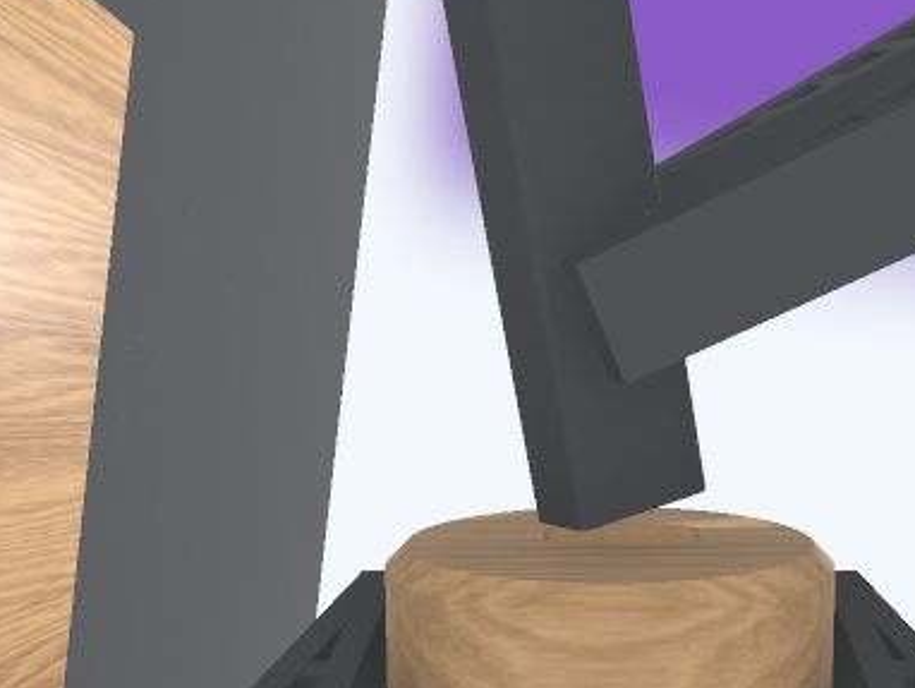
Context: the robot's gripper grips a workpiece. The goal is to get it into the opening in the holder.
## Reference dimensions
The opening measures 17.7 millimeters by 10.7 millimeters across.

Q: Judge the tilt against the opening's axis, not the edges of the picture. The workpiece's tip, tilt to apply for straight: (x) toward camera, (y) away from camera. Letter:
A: x
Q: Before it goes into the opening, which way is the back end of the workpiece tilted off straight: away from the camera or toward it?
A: The back end is tilted 5° toward the camera.
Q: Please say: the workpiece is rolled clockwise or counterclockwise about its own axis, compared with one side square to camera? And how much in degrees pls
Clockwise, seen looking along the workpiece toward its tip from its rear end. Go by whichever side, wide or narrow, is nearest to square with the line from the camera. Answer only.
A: counterclockwise, 33°
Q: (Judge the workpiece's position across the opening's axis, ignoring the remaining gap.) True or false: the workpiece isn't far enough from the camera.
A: True
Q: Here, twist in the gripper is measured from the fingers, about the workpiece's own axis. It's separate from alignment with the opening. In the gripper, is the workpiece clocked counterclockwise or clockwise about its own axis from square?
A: counterclockwise
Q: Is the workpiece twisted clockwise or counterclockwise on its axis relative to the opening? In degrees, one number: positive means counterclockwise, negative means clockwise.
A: 34
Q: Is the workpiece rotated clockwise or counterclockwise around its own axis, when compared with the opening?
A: counterclockwise
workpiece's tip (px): [623, 505]
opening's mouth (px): [622, 533]
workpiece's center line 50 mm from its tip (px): [540, 24]
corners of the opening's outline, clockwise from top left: [546, 525], [697, 525], [704, 542], [541, 542]
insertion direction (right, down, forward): [0.00, 0.99, 0.13]
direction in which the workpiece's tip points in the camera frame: [0.17, 0.96, 0.20]
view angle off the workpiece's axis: 76°
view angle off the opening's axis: 80°
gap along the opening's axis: 4.2 mm
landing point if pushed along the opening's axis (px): [623, 543]
